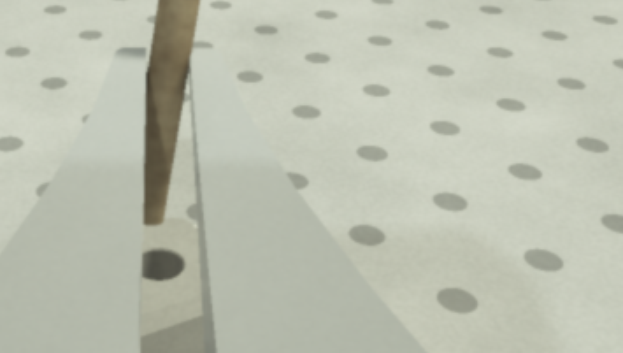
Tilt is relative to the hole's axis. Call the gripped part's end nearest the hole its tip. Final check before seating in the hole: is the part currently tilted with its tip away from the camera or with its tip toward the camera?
It is tilted with its tip 14° toward the camera.
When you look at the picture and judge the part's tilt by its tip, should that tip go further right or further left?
The tip should go further right.
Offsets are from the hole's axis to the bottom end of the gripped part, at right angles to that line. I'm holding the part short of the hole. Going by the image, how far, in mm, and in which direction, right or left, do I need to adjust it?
1.9 mm, right
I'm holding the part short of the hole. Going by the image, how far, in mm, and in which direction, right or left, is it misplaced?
1.9 mm, left
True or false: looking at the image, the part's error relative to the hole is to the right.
False
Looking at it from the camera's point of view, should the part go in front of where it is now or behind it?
behind
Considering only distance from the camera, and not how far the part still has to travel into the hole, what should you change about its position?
Move it farther from the camera
